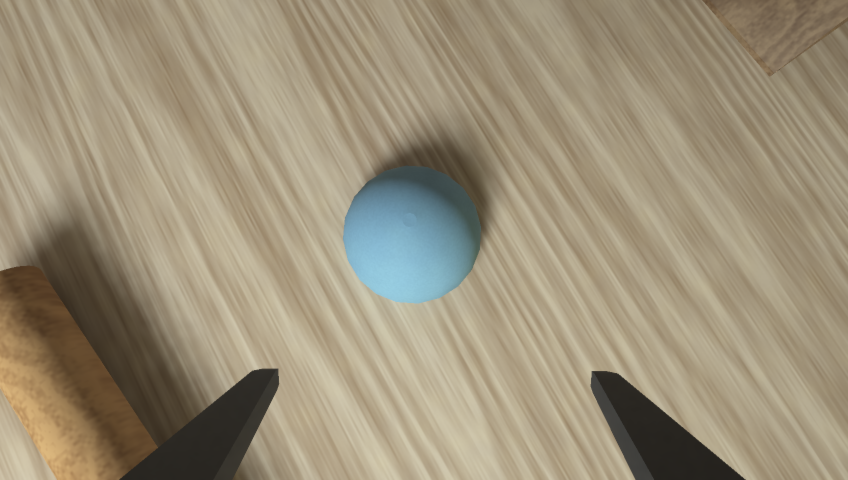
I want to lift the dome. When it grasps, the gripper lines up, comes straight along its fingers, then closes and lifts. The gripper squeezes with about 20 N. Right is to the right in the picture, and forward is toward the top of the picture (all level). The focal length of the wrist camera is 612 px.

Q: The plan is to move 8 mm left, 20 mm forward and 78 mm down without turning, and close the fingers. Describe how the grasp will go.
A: The fingers miss it, and close on air.

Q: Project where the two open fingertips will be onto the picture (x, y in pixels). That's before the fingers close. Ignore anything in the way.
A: (316, 304) and (502, 305)

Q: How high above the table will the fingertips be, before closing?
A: 9 mm
